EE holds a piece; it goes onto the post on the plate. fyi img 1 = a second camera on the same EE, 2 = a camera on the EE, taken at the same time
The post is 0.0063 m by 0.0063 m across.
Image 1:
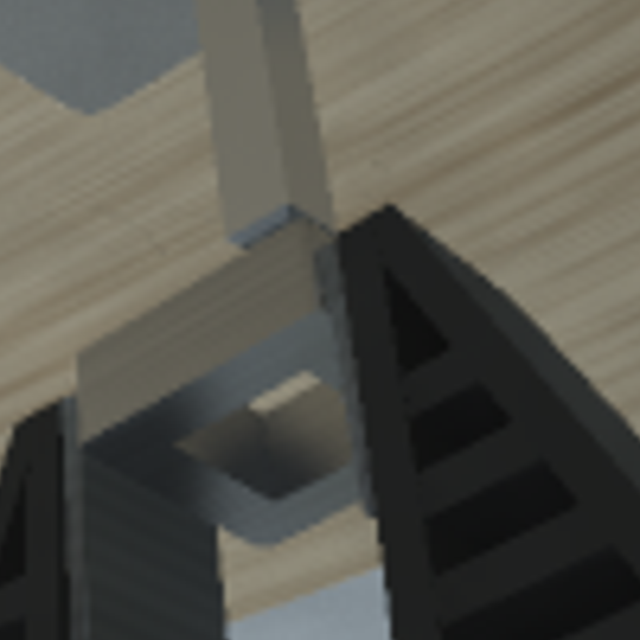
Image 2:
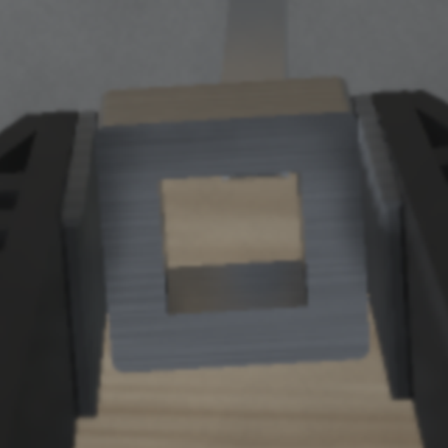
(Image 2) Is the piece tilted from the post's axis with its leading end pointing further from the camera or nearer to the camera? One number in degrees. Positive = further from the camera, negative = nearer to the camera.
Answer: 5
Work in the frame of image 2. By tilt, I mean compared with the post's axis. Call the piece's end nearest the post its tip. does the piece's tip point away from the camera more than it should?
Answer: yes
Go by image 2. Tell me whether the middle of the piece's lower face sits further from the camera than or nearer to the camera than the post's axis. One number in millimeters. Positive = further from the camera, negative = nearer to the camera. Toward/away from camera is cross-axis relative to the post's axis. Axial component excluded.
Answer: 0.2
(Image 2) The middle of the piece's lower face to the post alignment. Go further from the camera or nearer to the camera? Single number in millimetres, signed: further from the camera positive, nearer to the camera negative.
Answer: -0.2
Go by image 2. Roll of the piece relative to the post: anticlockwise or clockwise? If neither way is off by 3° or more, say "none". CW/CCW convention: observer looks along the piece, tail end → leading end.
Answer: none
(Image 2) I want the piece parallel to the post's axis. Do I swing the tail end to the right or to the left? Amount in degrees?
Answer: Left, 3°
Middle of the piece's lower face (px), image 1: x=276, y=348
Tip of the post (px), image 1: x=282, y=244
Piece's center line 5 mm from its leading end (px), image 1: x=284, y=402
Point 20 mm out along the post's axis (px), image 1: x=314, y=474
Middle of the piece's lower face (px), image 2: x=230, y=200
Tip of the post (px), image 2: x=253, y=153
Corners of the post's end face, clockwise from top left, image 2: x=225, y=130, x=277, y=128, x=281, y=175, x=229, y=177
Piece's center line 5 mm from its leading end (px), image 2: x=232, y=225
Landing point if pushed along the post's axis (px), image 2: x=233, y=153
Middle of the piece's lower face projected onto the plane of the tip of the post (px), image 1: x=263, y=254
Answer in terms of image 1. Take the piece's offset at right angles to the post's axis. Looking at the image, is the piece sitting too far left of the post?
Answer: Yes
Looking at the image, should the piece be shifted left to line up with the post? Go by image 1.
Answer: No
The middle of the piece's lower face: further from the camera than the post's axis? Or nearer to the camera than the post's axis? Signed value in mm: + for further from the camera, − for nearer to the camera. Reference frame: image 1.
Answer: 1.0
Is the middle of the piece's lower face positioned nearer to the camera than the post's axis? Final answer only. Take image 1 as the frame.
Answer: No
